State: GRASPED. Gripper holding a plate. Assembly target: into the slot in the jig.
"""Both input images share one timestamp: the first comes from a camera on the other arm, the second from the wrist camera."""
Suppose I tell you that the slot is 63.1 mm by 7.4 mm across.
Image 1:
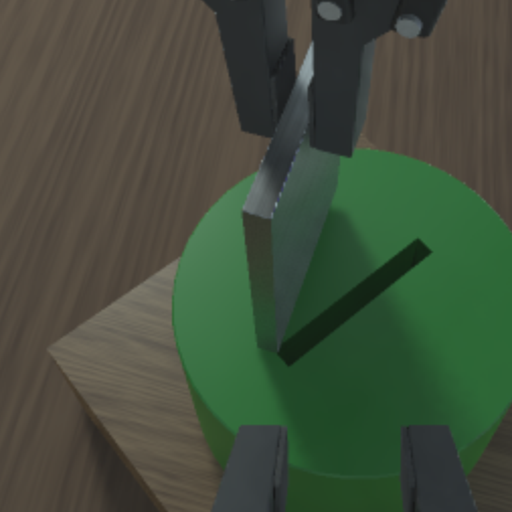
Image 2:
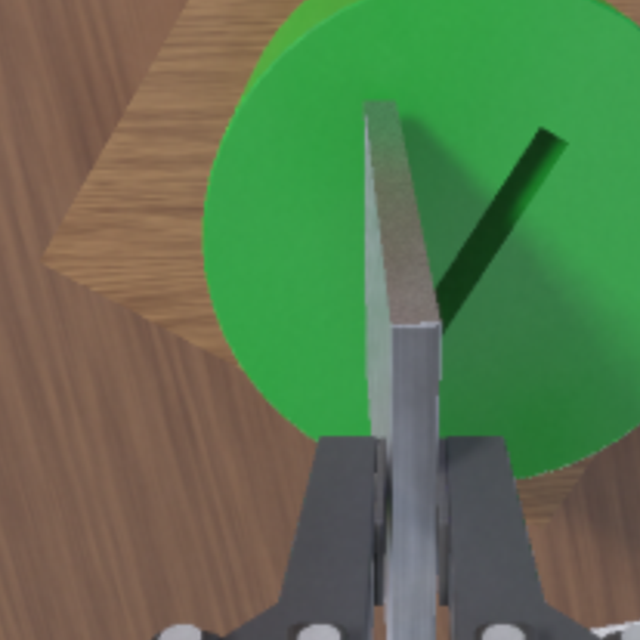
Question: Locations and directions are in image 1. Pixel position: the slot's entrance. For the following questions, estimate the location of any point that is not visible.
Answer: [356, 299]

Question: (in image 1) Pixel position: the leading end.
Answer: [299, 263]

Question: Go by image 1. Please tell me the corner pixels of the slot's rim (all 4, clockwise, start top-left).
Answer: [273, 350], [417, 237], [433, 252], [288, 367]

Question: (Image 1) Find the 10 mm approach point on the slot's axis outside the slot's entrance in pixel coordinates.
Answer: [358, 284]

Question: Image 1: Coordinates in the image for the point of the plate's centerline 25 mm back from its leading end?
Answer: [299, 230]

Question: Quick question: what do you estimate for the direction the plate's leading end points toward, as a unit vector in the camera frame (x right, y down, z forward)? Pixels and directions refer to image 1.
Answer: [-0.06, 0.47, 0.88]

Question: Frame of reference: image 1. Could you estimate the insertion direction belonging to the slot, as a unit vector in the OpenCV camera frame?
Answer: [-0.04, 0.56, 0.83]

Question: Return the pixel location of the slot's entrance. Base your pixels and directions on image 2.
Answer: [477, 253]

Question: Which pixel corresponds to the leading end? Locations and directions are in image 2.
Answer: [380, 237]

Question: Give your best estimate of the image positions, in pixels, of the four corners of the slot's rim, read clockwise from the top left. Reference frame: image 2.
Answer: [540, 126], [569, 143], [417, 374], [389, 359]

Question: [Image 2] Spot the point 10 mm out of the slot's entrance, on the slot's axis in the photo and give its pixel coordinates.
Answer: [481, 270]

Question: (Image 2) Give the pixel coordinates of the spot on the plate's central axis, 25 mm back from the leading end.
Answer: [386, 291]

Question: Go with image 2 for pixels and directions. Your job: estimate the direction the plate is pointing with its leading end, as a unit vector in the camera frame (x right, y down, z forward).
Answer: [-0.08, -0.32, 0.94]

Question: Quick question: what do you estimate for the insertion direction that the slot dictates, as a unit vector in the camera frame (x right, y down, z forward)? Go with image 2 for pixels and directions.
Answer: [-0.04, -0.23, 0.97]

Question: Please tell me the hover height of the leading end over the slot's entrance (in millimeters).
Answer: 3.1

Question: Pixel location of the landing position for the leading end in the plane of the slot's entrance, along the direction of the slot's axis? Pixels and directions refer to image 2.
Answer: [380, 232]

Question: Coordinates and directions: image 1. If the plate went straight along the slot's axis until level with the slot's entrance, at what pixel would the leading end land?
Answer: [299, 267]

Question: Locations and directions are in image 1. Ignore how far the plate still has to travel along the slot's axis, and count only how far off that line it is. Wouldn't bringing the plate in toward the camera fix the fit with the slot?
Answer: Yes

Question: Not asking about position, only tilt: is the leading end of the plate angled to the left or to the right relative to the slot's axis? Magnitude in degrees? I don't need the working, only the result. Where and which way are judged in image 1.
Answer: 0.9° left

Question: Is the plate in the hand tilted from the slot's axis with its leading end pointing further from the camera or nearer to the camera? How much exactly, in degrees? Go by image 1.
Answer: 5.7° further

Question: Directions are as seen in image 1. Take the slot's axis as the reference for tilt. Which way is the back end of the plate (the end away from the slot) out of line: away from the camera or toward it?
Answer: Toward it

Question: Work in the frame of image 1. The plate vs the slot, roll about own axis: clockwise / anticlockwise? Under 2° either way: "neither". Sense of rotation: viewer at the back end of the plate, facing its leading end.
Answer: anticlockwise

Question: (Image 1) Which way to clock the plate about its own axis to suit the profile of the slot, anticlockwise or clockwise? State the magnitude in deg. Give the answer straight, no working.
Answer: 31.4° clockwise
